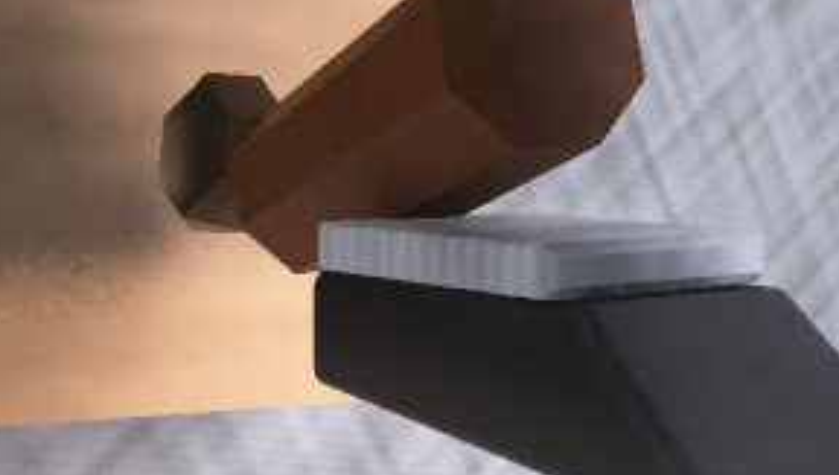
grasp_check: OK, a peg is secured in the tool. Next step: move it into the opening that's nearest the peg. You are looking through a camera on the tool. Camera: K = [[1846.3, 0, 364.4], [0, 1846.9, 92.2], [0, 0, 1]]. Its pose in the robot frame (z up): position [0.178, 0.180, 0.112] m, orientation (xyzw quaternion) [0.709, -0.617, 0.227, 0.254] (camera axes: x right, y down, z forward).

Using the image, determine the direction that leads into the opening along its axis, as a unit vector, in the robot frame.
[0.00, 0.00, -1.00]
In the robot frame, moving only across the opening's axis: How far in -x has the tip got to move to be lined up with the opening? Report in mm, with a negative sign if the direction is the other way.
-0.8
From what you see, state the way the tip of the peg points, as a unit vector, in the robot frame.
[-0.31, -0.32, -0.89]
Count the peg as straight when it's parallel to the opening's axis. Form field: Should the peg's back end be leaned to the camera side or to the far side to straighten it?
The back end should be leaned 21° to the far side.
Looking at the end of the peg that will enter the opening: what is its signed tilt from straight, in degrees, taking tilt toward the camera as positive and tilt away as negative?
-21°
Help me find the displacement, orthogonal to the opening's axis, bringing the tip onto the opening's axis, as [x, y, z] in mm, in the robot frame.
[0.8, -3.0, 0.0]
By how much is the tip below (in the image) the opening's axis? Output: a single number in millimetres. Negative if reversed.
1.0
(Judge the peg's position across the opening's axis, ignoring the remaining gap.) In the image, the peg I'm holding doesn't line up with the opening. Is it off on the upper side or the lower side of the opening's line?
lower
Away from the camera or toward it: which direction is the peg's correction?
Away from the camera.
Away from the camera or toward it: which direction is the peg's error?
Toward the camera.
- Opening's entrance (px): (227,153)
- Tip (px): (316,187)
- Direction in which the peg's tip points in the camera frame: [-0.36, 0.27, 0.89]
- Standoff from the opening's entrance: 13.1 mm
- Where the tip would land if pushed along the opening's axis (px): (185,162)
